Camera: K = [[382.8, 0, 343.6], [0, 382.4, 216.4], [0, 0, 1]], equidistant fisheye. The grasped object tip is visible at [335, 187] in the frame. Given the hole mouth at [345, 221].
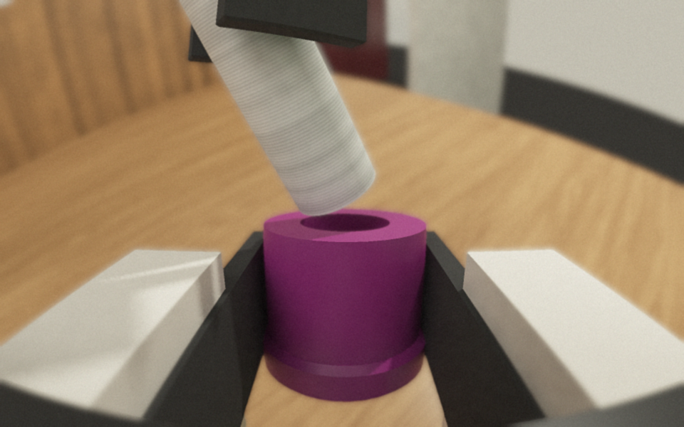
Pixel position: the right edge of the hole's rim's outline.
[389, 221]
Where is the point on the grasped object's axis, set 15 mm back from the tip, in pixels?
[297, 115]
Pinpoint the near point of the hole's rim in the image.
[345, 231]
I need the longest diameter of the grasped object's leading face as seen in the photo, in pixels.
86
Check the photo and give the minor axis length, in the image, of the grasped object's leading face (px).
38
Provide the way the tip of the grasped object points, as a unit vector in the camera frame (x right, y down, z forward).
[0.40, 0.76, 0.51]
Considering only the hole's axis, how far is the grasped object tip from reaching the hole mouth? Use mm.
6.4 mm
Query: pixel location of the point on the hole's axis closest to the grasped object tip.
[345, 187]
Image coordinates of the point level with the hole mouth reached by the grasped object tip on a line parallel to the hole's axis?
[335, 222]
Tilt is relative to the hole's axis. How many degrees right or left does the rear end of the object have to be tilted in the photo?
24° right.
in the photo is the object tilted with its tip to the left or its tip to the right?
right
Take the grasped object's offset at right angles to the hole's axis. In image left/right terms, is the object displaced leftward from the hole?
Yes
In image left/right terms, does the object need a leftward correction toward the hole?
No
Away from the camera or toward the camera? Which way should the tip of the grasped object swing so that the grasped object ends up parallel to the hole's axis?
toward
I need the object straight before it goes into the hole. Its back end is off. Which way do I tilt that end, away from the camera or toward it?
Away from the camera.
